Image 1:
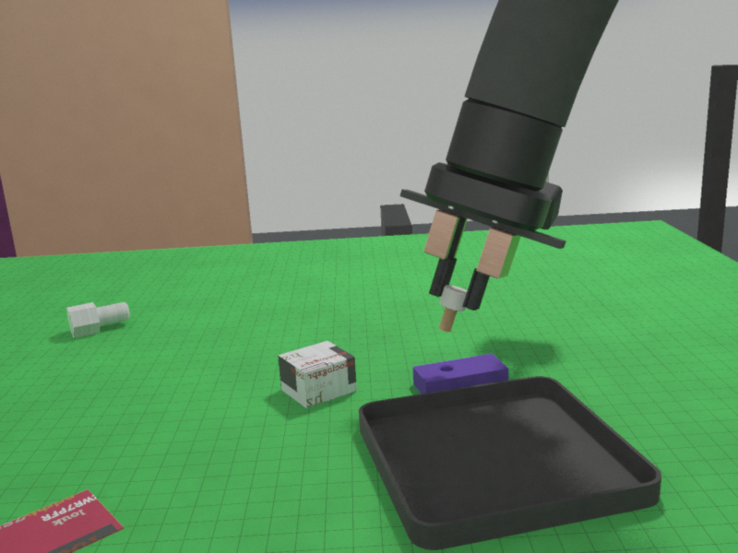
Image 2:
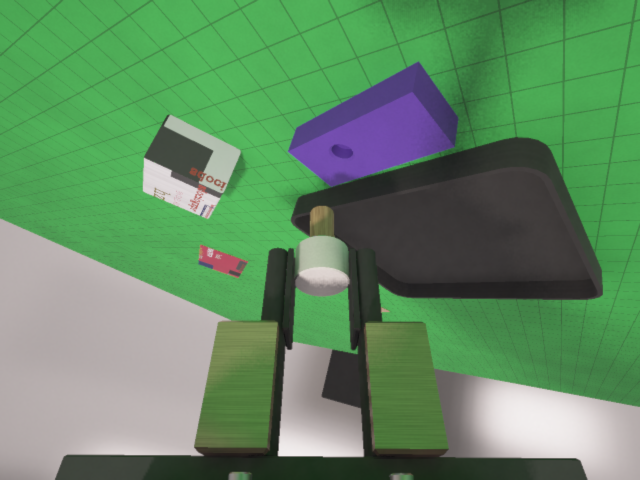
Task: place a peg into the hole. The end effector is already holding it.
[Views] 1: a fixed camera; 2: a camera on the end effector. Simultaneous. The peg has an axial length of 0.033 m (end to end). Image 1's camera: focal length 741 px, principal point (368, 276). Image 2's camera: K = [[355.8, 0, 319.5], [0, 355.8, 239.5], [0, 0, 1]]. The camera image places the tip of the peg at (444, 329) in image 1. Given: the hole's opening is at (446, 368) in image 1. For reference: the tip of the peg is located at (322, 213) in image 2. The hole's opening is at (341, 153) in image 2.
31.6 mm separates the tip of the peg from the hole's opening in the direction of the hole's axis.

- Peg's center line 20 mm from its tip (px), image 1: (452, 305)
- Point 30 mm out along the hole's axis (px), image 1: (445, 332)
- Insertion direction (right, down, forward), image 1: [0.05, 0.95, 0.30]
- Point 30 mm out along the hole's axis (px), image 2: (325, 211)
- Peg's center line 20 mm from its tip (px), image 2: (321, 253)
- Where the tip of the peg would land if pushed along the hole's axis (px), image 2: (339, 152)
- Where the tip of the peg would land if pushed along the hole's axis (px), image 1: (445, 368)
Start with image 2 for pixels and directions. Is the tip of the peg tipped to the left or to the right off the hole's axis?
Left
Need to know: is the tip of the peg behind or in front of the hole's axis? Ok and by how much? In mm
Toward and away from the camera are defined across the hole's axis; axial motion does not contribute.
0.1 mm behind
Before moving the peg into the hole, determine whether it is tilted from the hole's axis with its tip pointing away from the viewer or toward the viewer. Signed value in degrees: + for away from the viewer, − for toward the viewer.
15.6
